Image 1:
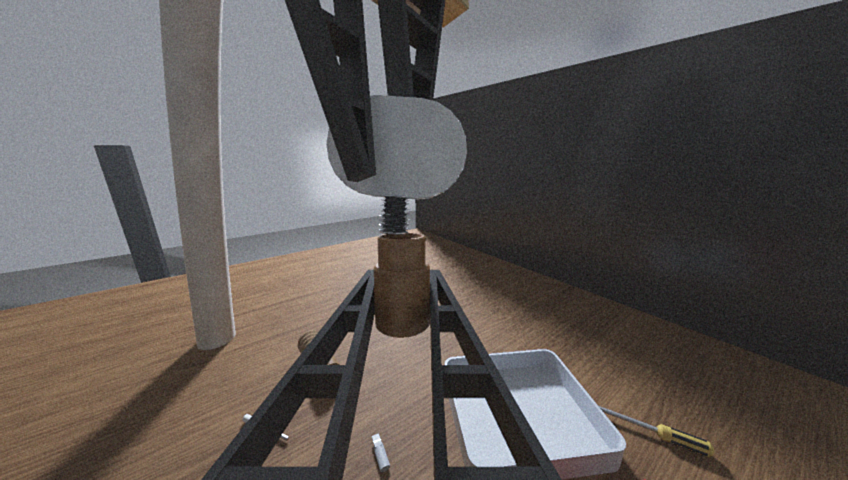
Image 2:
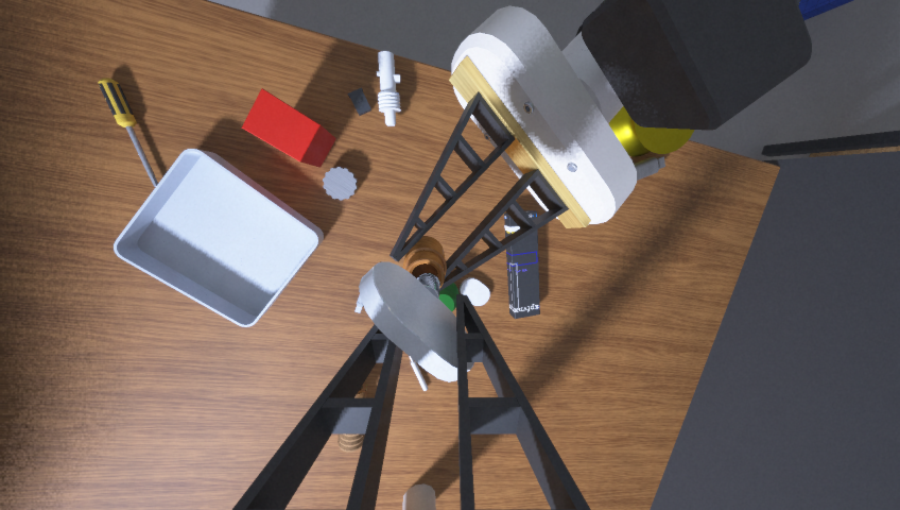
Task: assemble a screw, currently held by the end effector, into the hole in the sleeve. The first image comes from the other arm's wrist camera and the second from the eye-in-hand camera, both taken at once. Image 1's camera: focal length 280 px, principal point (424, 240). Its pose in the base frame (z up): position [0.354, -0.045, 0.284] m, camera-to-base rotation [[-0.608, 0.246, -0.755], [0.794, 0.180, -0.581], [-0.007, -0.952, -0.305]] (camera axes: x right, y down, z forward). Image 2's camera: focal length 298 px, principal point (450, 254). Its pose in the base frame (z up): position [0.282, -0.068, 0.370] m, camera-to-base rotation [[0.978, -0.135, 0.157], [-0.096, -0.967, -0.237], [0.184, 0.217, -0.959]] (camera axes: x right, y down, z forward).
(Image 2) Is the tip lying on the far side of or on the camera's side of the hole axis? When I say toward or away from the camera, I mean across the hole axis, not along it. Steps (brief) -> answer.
Image 2: tip at (427, 284), hole at (424, 277)
Image 1: tip at (393, 233), hole at (401, 235)
Let g be the gap along the axis, d the offset away from image 2's camera, and s the offset to the right in image 2
s ≈ 1.1 mm
In image 2 it looks 2.6 mm out along the axis: 0.38 g + 0.93 d - 0.01 s = 2.6
In image 1 it looks 0.9 mm out along the axis: 0.99 g + 0.12 d - 0.11 s = 0.9
Solving: g = 0.7 mm, d = 2.5 mm
Answer: Far side

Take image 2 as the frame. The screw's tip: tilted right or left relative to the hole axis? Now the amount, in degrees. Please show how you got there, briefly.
Tip at (427, 284)
30 mm back along its center line: (420, 324)
If it were straight, that would be at (428, 324)
The difference has a component of 8.7 px left
At about 3.35 px/mm, that's 8.7 / 3.35 = 2.6 mm
Its back end leans asin(2.6 / 30) = 5° that way, so its tip points right
Answer: Right, 5°
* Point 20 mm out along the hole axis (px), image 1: (400, 172)
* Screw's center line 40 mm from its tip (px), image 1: (399, 105)
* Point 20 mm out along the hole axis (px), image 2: (424, 300)
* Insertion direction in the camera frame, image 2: [-0.08, -0.31, 0.95]
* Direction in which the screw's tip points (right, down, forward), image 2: [0.01, -0.31, 0.95]
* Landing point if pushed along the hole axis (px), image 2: (427, 283)
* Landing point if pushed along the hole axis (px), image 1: (393, 235)

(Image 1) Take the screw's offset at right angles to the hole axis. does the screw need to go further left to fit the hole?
no

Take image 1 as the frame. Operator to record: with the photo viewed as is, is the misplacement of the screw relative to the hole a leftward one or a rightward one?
Leftward

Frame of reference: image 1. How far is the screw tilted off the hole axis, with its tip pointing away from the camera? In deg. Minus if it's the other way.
-3

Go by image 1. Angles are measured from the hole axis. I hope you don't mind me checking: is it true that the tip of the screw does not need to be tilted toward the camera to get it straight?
Yes

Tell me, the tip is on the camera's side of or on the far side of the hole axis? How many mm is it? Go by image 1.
Far side, 1.1 mm

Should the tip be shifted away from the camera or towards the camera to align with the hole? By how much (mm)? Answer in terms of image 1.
Towards, 1.1 mm
